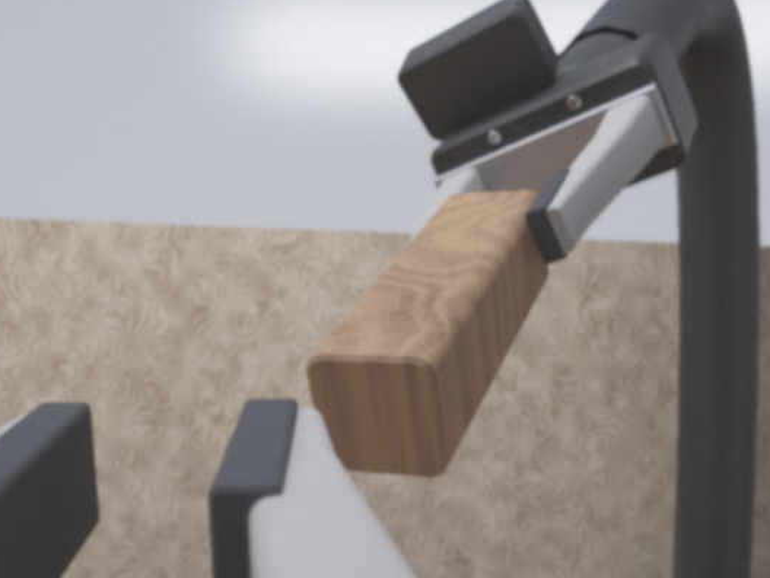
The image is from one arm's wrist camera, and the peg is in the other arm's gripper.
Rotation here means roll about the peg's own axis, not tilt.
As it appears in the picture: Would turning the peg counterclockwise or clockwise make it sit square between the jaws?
Counterclockwise

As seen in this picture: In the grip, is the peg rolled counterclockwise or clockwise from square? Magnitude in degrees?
19° clockwise

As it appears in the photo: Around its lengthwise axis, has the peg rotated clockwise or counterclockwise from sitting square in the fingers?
Clockwise
